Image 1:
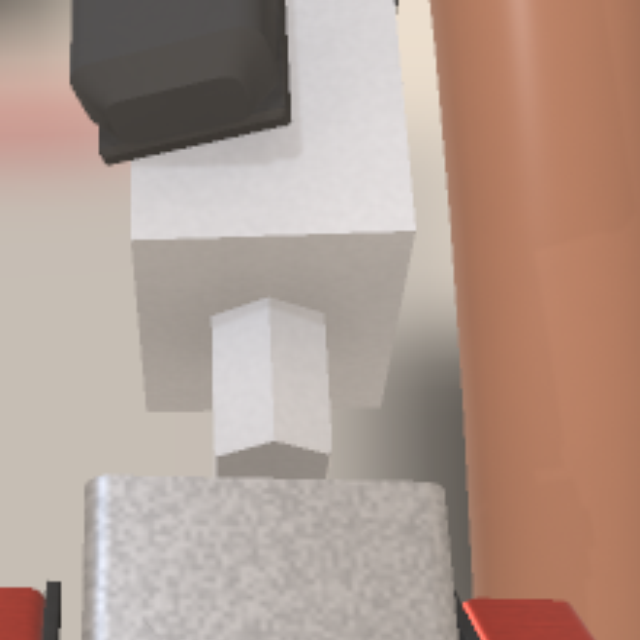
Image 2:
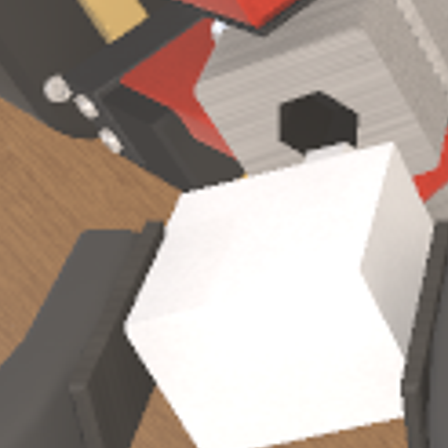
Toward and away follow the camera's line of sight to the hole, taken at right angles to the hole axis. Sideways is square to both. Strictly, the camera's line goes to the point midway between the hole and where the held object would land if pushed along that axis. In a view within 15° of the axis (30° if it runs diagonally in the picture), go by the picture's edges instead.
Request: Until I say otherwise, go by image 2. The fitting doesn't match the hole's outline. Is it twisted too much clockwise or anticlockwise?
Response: clockwise
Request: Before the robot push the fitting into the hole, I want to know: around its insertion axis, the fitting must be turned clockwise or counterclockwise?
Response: Counterclockwise
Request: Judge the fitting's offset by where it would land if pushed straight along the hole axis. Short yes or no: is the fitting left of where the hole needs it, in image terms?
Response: No
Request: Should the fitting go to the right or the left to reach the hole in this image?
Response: The left
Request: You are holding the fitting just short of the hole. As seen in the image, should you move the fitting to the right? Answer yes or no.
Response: No
